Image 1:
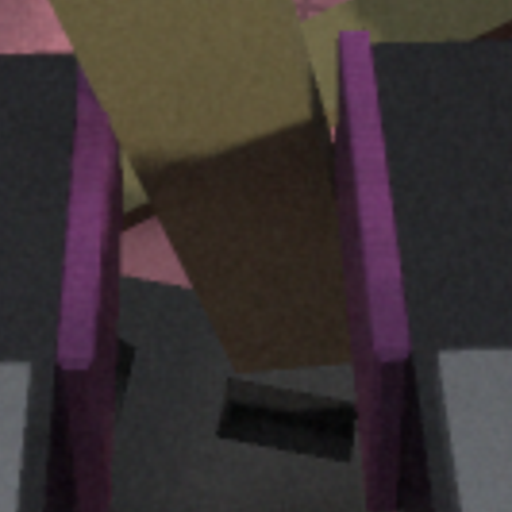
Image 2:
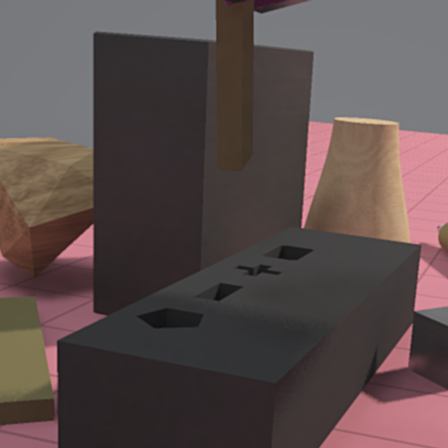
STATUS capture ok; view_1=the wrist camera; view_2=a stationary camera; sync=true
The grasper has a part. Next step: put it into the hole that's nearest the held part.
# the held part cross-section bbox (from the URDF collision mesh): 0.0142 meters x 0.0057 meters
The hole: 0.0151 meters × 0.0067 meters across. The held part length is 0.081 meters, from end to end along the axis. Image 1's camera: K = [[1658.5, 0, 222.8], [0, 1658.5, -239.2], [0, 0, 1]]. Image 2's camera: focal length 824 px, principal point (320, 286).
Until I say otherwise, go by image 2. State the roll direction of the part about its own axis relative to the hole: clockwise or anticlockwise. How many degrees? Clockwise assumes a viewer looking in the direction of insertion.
13° anticlockwise

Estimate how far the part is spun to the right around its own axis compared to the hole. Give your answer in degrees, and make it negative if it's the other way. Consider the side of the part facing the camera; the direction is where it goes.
13

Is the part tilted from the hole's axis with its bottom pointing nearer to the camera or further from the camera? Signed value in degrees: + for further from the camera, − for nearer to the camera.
9

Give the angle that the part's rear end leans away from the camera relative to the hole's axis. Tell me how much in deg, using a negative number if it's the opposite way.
-9

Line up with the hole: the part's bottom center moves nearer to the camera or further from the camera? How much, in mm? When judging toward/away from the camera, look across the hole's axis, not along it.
1 mm nearer

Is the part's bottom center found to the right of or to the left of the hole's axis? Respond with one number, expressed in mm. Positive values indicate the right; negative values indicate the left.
2

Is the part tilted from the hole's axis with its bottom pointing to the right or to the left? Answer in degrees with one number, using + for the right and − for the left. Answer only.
3

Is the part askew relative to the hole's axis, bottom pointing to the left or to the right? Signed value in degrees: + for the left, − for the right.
-3

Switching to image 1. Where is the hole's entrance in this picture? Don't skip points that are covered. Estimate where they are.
(287, 419)

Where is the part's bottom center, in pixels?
(307, 338)

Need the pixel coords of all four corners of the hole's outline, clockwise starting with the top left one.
(227, 376), (359, 403), (350, 464), (215, 436)

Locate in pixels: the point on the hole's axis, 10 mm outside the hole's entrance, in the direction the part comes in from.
(289, 390)

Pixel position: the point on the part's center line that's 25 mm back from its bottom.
(266, 231)

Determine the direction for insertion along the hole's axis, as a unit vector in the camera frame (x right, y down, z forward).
[0.01, 0.63, 0.78]

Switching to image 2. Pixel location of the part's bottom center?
(235, 162)

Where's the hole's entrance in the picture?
(219, 291)

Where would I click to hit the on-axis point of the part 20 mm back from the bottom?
(235, 76)

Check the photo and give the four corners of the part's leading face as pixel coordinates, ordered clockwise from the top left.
(229, 153), (252, 155), (241, 171), (217, 169)

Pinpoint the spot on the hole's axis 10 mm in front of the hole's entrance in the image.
(221, 252)

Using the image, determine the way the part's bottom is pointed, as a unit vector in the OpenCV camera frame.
[-0.04, 0.91, 0.42]

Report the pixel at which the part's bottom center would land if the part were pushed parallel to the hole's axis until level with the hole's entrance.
(229, 291)

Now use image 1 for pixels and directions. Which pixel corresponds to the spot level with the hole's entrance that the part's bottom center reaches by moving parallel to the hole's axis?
(300, 439)

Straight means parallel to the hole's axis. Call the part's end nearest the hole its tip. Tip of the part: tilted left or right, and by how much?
Right by 9°

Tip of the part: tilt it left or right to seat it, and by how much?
Left by 9°
